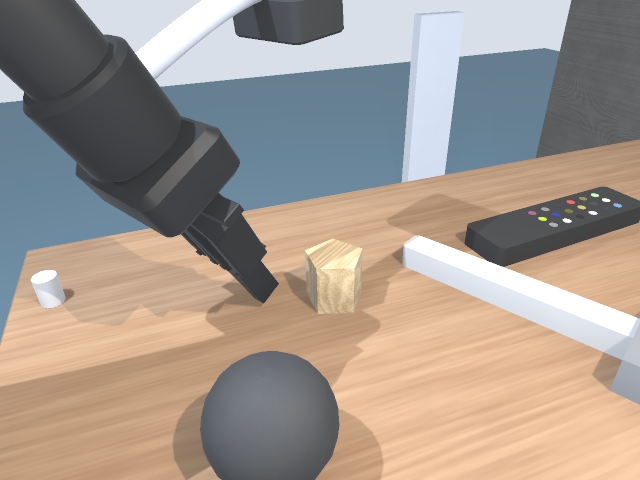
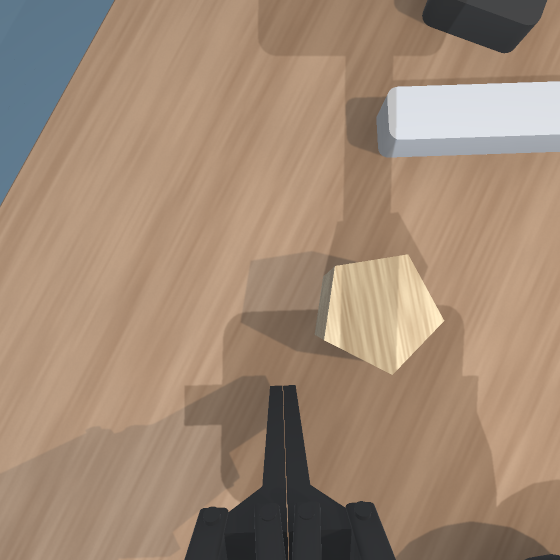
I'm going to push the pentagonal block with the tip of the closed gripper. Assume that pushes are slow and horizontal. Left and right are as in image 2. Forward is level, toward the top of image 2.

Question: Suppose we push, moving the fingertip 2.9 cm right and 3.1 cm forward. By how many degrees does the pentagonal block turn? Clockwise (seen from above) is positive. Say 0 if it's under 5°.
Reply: 0
